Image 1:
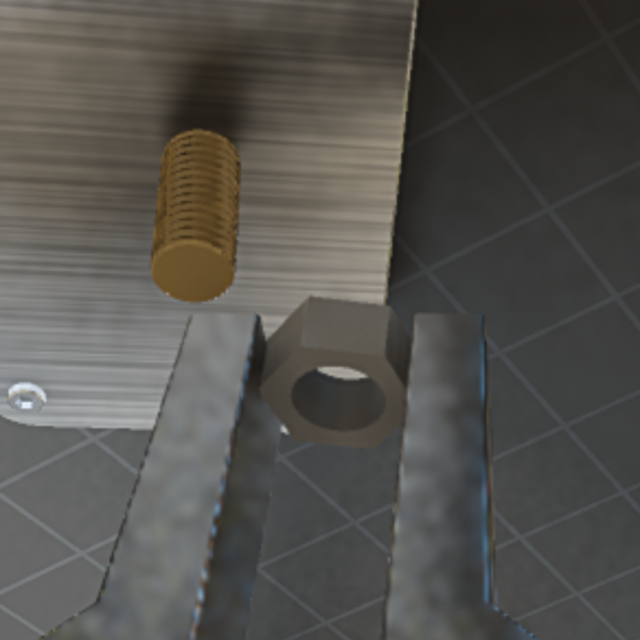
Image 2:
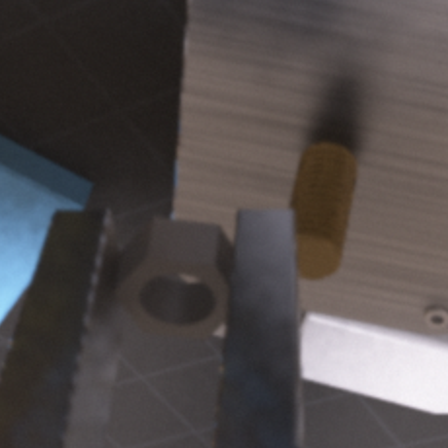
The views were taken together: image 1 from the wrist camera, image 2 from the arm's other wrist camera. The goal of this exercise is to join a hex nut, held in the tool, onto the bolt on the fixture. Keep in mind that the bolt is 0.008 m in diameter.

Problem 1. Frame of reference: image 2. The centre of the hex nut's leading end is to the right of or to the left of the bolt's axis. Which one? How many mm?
14.6 mm left
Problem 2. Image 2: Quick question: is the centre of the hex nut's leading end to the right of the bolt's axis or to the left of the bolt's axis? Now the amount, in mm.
14.6 mm left
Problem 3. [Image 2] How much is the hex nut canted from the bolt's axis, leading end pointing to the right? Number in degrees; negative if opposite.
-6
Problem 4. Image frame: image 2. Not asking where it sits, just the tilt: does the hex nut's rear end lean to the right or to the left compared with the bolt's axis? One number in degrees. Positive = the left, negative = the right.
-6
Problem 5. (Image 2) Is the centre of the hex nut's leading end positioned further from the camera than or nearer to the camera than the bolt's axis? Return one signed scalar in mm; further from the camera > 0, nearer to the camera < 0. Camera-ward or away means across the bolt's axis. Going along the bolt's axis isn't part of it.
-1.8
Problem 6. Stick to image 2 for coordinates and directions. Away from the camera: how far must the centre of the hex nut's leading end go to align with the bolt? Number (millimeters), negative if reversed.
1.8
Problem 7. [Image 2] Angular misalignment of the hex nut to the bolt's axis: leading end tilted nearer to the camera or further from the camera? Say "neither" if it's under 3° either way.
neither
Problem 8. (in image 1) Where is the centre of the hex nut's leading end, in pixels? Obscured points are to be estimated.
(346, 347)
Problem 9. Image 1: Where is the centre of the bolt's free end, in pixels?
(192, 274)
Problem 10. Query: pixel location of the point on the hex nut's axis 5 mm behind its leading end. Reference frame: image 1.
(340, 385)
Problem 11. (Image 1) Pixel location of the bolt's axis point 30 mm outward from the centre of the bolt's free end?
(173, 519)
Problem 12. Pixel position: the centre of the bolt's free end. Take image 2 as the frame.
(309, 260)
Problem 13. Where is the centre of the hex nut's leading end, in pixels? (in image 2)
(183, 257)
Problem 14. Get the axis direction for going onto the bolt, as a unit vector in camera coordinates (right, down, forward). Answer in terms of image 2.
[0.11, -0.73, 0.67]
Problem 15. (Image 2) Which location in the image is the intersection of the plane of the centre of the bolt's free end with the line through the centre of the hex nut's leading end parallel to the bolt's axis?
(194, 220)
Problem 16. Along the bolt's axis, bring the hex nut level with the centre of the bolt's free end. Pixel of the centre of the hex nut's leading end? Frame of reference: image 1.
(345, 303)
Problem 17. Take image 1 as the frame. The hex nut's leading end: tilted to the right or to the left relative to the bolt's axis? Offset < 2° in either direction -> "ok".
Right
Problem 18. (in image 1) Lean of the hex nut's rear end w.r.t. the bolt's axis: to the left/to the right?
Left
